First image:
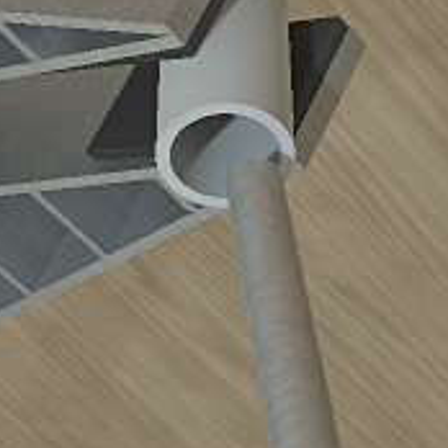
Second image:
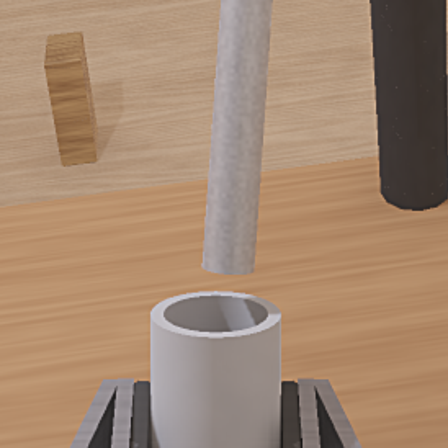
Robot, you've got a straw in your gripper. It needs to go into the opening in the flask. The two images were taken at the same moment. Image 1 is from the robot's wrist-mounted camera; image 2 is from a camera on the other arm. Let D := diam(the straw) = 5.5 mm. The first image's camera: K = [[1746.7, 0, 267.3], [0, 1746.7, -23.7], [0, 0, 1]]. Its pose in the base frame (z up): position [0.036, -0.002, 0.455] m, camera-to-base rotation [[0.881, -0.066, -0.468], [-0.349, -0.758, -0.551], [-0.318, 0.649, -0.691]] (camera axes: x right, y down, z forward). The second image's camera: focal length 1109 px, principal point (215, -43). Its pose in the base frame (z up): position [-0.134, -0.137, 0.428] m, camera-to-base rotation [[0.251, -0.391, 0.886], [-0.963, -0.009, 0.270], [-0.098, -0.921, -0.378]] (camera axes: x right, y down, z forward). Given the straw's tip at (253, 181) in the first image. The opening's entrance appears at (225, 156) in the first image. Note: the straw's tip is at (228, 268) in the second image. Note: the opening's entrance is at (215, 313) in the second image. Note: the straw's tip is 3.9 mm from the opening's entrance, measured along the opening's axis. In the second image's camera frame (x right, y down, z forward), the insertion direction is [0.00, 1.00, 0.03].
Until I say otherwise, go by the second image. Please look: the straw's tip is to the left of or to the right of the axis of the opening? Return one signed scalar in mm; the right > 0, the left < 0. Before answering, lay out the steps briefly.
Tip at (228, 268), opening at (215, 313)
Gap along the axis ≈ 3.9 mm
Pushed straight in, it lands at (228, 305)
Its miss has a component of 12.4 px to the right
Scale that way ≈ 9.62 px/mm
Offset = 12.4 / 9.62 = 1.3 mm
Answer: 1.3

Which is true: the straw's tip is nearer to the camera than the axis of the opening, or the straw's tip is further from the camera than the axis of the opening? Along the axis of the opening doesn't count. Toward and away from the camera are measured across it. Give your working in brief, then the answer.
The second image: tip at (228, 268), opening at (215, 313)
The first image: tip at (253, 181), opening at (225, 156)
Let g be the gap along the axis, d the offset away from the second image's camera, and s the offset to the right in the second image
s ≈ 1.3 mm
In the second image it looks 4.4 mm out along the axis: 0.94 g + 0.34 d = 4.4
In the first image it looks 2.6 mm across the axis (right is positive): 0.81 d + 0.59 s = 2.6
Solving: g = 3.9 mm, d = 2.3 mm
Answer: further

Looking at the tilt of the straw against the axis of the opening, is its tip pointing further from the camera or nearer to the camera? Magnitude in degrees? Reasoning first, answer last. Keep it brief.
If it were straight, the straw would be seen about 72° from end-on
It's seen about 78° from end-on
Its back end leans 78 - 72 = 6° further from the camera, so its tip points nearer to the camera
Answer: 6° nearer
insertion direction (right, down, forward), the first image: [-0.02, -0.58, 0.81]
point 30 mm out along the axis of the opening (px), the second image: (215, 22)
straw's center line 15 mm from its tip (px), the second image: (238, 125)
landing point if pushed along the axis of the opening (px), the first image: (252, 153)

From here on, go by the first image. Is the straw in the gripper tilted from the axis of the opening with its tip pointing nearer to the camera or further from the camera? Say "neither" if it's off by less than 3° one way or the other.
neither
